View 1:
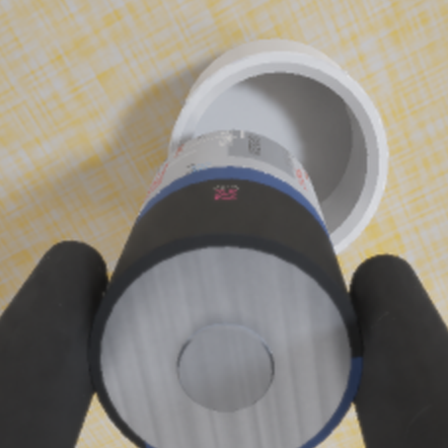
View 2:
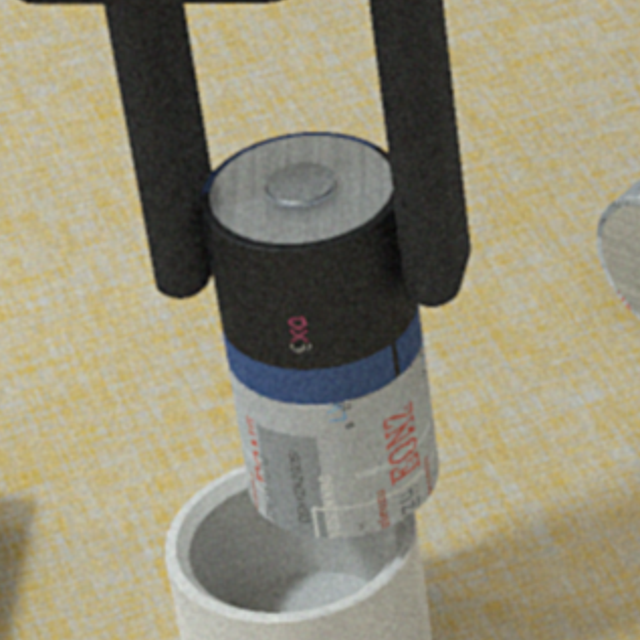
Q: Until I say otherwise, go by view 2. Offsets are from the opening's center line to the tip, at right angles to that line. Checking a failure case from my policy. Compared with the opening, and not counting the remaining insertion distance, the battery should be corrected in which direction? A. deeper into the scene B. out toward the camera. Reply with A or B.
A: B
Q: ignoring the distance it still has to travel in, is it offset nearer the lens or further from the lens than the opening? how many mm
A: further from the lens, 4.9 mm
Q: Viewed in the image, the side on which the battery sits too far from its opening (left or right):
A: Right
